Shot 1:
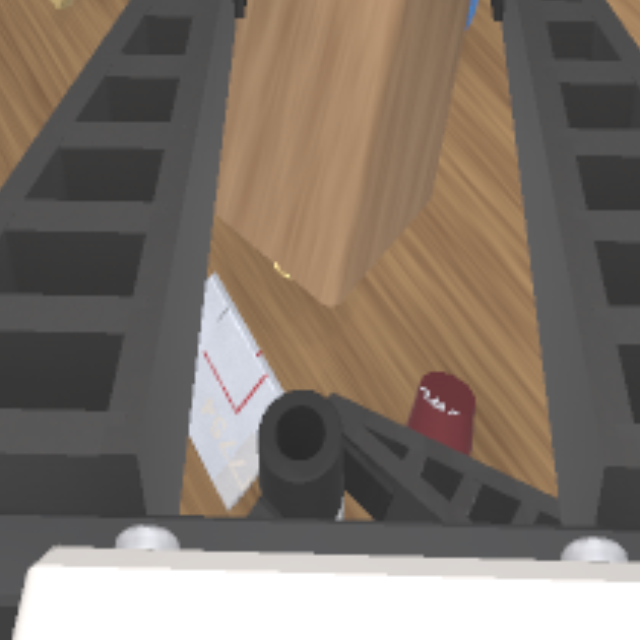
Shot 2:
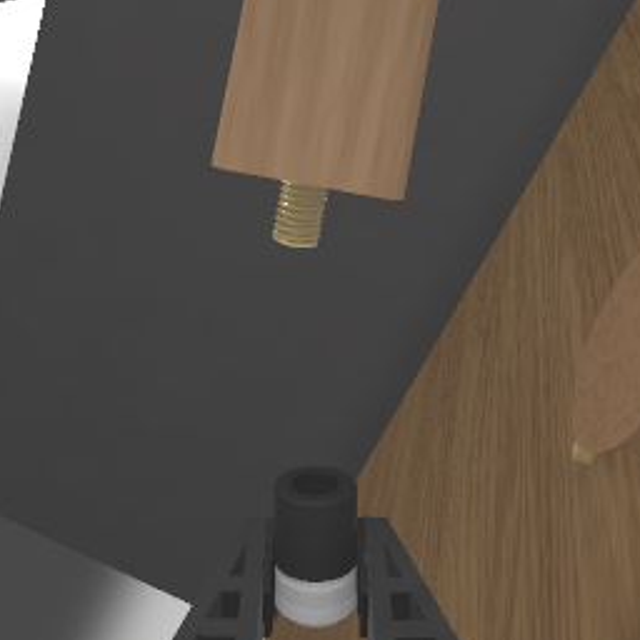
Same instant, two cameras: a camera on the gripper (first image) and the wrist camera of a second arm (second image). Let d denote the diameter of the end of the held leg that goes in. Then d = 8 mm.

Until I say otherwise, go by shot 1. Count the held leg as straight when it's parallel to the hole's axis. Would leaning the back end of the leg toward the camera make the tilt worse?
No

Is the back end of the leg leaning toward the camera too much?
No

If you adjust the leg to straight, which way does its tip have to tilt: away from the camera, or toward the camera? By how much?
Away from the camera, 4 degrees

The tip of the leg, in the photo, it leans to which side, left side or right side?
left

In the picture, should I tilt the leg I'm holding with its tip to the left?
No

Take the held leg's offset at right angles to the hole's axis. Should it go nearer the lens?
No
